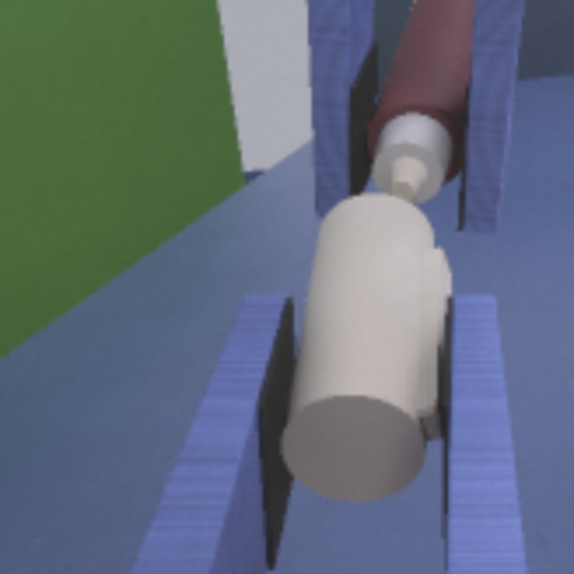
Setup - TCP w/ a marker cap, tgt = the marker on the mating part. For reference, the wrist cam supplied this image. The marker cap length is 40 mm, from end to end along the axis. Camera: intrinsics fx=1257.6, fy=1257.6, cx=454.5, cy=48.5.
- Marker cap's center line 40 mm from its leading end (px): (353,448)
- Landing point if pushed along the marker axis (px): (390,196)
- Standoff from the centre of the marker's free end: 1.25 cm
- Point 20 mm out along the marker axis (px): (381,265)
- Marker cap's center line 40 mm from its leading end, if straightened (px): (319,428)
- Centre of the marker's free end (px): (402,192)
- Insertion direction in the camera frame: [0.11, -0.40, 0.91]
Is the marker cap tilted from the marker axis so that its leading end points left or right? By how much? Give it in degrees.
Left, 6°
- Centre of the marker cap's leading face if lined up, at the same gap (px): (389,236)
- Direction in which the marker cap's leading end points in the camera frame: [0.01, -0.46, 0.89]
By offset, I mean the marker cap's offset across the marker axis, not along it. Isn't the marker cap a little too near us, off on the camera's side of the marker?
No
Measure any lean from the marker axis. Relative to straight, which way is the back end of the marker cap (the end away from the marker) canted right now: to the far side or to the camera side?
Far side
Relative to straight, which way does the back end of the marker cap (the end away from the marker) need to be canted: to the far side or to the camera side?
Camera side
